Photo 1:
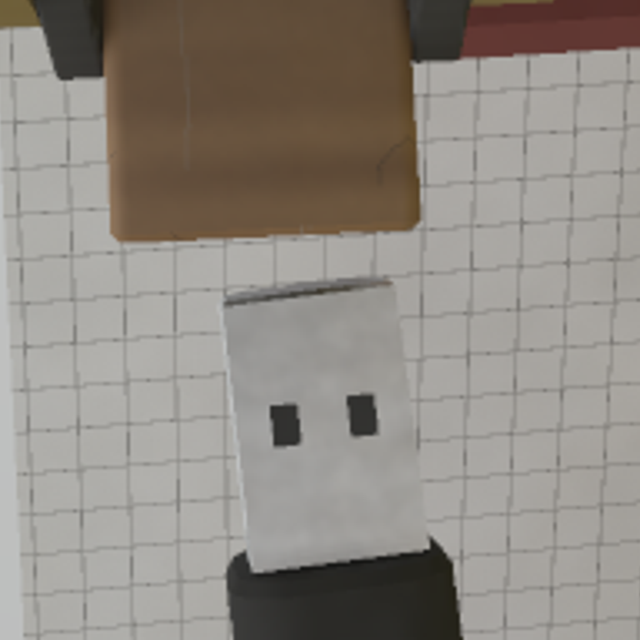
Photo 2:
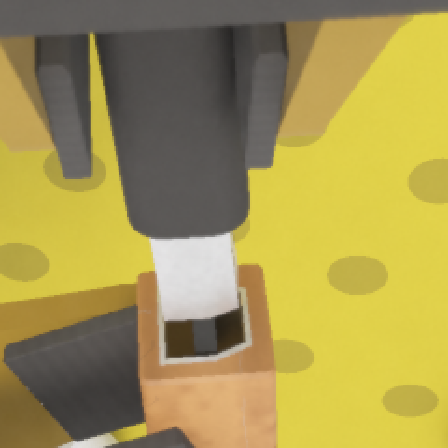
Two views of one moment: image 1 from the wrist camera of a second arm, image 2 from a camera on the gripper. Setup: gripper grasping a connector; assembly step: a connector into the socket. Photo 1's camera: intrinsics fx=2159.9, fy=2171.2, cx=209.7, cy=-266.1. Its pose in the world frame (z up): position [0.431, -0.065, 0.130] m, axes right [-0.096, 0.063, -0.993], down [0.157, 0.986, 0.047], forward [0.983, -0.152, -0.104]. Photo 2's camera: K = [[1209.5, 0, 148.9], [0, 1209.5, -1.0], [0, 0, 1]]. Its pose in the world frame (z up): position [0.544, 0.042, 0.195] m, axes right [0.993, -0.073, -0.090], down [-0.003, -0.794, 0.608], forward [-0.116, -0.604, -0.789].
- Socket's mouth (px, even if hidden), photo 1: x=265, y=227
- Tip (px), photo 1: x=301, y=287
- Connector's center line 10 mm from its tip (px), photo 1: x=329, y=508
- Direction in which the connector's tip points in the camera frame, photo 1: [-0.12, -0.97, 0.20]
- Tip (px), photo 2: x=202, y=289
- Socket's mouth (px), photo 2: x=203, y=319
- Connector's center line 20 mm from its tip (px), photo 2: x=180, y=138
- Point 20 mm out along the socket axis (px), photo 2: x=193, y=183
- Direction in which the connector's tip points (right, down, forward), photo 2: [0.12, 0.82, 0.55]
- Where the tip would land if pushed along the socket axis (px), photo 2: x=203, y=307
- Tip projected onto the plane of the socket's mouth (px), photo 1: x=298, y=225
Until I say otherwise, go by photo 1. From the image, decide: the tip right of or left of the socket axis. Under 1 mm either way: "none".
Right
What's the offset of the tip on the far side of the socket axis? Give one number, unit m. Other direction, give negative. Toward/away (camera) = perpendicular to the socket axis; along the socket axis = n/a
+0.0001
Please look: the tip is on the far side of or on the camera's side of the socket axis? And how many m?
0.0001 m to the far side
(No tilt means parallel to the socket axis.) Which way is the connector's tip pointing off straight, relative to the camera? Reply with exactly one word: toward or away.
away
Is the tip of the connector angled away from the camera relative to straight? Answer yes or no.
yes
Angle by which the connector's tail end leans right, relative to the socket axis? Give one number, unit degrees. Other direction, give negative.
+4.3
